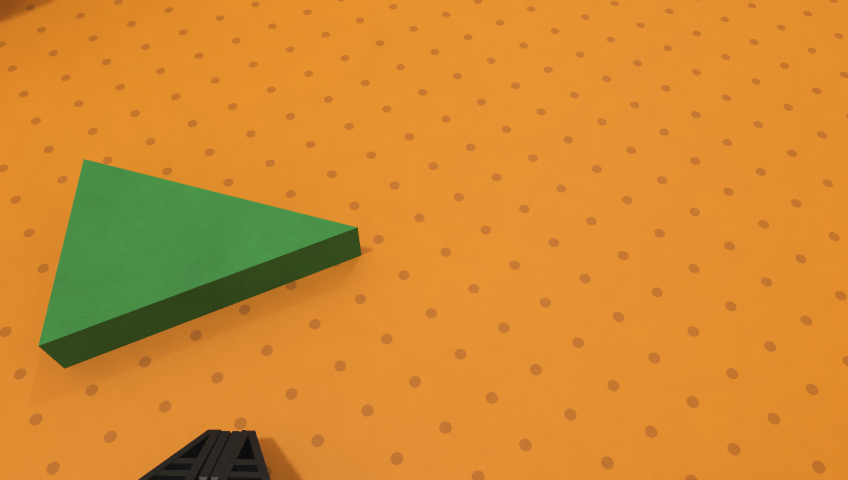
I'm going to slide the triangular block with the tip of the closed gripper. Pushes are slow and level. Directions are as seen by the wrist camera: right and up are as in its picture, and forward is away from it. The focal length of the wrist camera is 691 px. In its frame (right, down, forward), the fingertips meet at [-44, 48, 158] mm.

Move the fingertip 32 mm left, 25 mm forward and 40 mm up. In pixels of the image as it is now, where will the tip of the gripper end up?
[137, 268]

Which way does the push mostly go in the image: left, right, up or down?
up

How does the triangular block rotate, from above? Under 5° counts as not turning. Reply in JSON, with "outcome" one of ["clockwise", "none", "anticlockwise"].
{"outcome": "clockwise"}

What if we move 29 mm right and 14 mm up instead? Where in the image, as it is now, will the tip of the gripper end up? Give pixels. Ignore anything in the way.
[359, 389]
